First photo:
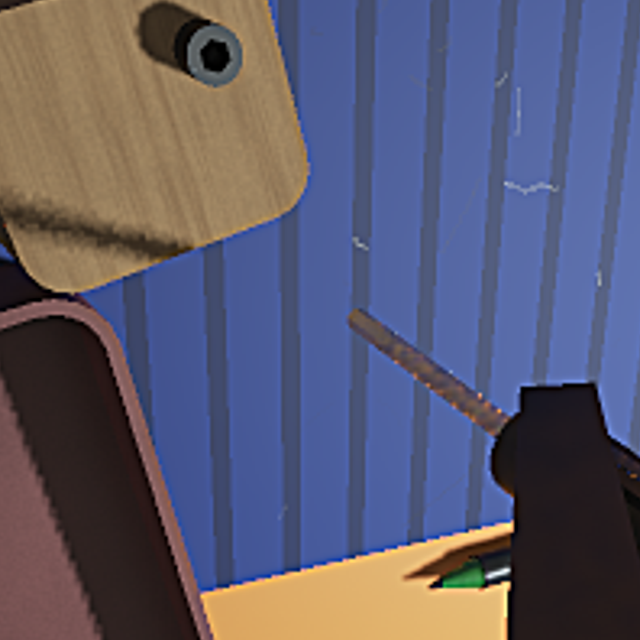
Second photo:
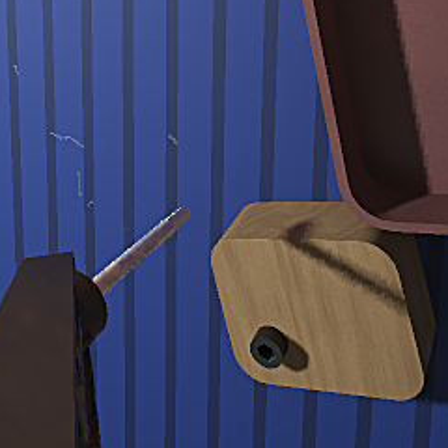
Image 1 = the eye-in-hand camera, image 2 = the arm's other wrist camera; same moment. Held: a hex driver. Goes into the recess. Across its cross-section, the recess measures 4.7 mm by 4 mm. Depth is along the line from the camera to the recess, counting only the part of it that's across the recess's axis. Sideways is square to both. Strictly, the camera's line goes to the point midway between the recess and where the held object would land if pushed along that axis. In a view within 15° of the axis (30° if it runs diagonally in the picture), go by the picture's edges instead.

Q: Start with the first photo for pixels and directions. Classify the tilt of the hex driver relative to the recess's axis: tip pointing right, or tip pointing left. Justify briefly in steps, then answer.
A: Tip at (355, 317)
50 mm back along its center line: (528, 447)
If it were straight, that would be at (514, 435)
The difference has a component of 15.7 px right
At about 6.17 px/mm, that's 15.7 / 6.17 = 2.5 mm
Its tail end leans asin(2.5 / 50) = 3° that way, so its tip points left
Answer: left
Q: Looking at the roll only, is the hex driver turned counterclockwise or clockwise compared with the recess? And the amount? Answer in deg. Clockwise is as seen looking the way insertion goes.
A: Hard to tell from this view: probably between 19 degrees clockwise and 11 degrees counterclockwise. A closer look or another angle would help.
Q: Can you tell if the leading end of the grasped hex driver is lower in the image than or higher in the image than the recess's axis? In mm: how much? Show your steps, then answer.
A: Tip at (355, 317), recess at (215, 56)
Gap along the axis ≈ 9.7 mm
Pushed straight in, it lands at (330, 299)
Its miss has a component of 259.2 px down in the image
Scale that way ≈ 6.2 px/mm
Offset = 259.2 / 6.2 = 41.8 mm
Answer: lower, 41.8 mm
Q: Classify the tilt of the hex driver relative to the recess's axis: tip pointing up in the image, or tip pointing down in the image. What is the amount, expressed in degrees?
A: up, 3 degrees
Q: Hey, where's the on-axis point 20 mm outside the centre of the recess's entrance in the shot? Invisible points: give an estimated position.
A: (269, 84)
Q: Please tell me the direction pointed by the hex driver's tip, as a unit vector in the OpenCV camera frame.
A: [-0.59, -0.49, 0.64]
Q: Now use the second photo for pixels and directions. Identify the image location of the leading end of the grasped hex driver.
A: (185, 212)
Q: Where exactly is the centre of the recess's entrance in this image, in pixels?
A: (265, 352)
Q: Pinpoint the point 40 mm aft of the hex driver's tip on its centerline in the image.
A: (104, 280)
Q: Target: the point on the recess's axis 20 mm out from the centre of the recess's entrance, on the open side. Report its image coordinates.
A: (241, 400)
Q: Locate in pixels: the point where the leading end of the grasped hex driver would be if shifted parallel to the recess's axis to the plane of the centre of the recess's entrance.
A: (199, 196)
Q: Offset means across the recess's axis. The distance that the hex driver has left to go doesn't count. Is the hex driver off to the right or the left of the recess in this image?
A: The left
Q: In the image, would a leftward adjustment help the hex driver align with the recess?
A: No
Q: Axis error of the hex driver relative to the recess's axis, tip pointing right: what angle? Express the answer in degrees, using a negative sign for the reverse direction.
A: 4
